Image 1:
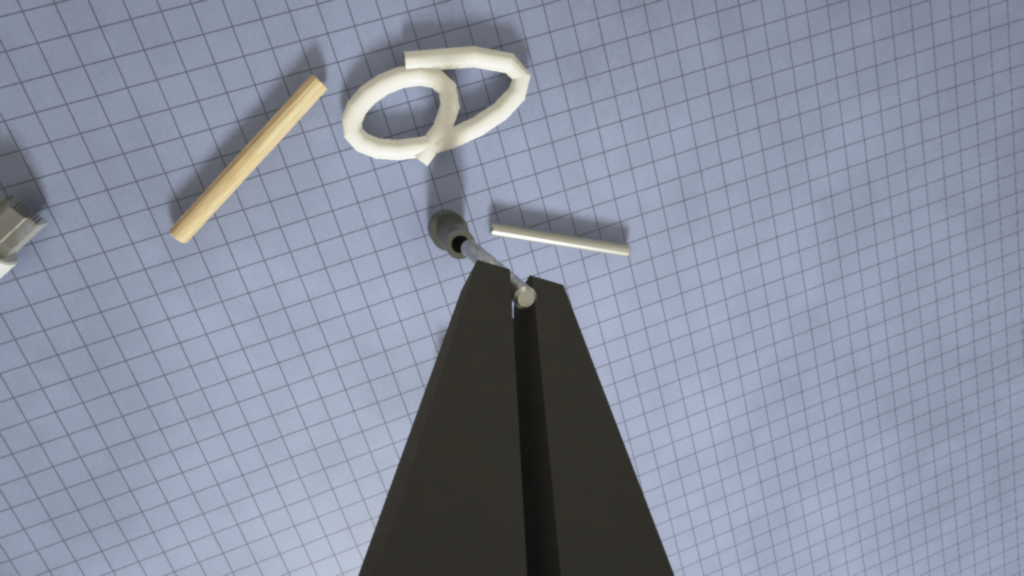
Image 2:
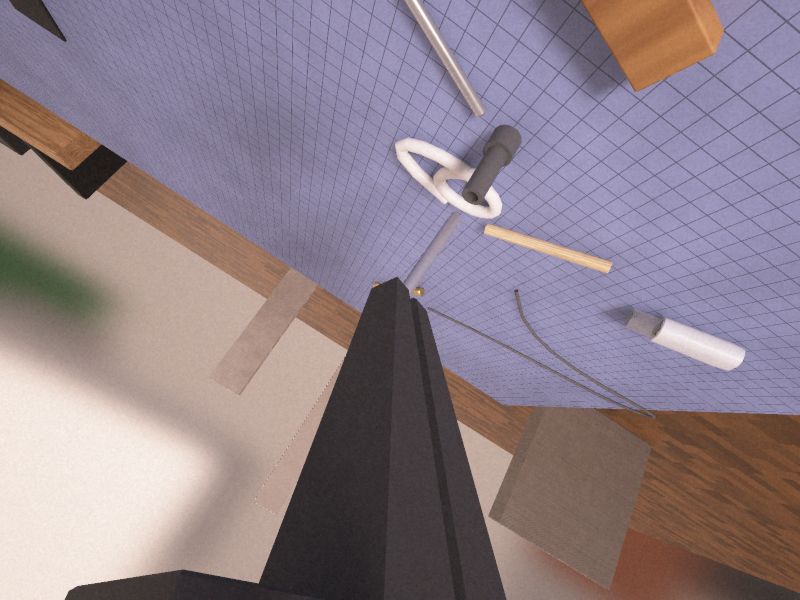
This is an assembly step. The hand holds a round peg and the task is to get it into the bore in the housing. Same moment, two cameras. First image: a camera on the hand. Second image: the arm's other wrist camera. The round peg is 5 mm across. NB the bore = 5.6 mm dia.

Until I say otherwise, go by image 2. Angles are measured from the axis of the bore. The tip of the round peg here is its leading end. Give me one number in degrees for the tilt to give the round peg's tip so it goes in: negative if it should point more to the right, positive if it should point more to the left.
+2.6°

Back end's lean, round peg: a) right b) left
b

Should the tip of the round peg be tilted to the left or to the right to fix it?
The tip should be tilted to the left.

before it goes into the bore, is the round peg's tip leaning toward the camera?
no

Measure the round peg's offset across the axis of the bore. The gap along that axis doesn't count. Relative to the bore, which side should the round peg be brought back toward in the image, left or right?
Right

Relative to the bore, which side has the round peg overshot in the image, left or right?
Left
